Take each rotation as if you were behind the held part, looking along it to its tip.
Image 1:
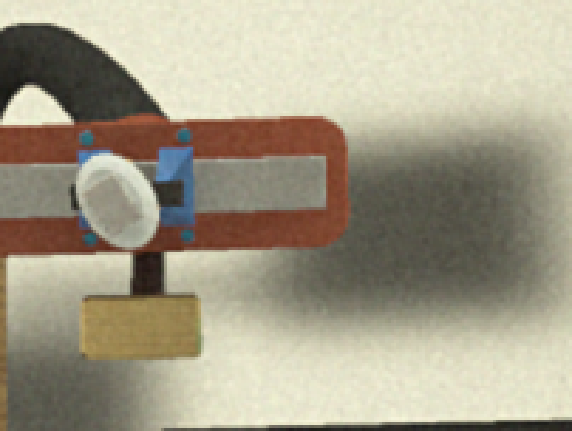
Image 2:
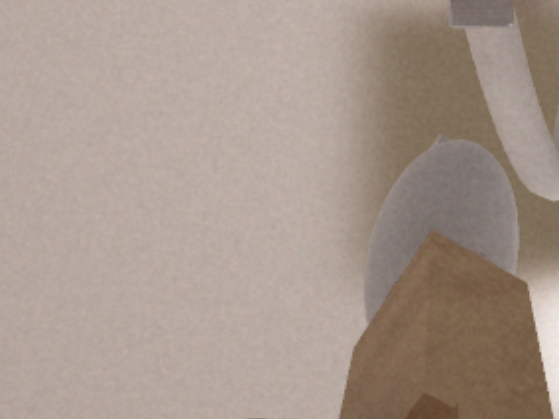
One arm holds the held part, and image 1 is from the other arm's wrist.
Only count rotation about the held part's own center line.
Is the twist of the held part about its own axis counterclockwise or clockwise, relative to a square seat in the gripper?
clockwise
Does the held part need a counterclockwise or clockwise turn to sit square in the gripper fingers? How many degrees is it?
counterclockwise, 30.3°
